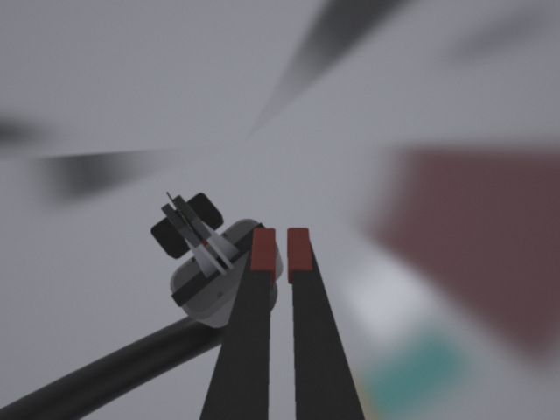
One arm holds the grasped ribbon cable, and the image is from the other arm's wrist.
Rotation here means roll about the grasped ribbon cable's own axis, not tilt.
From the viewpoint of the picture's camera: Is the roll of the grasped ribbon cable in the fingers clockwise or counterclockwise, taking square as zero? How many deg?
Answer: 7° clockwise
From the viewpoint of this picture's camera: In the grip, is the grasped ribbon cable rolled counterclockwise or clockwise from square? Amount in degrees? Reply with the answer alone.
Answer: 7° clockwise
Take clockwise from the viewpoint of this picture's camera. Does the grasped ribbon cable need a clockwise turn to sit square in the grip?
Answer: No
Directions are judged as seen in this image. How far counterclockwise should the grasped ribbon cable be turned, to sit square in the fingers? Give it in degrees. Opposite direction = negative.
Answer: 7
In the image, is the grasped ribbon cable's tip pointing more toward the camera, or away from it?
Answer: Toward
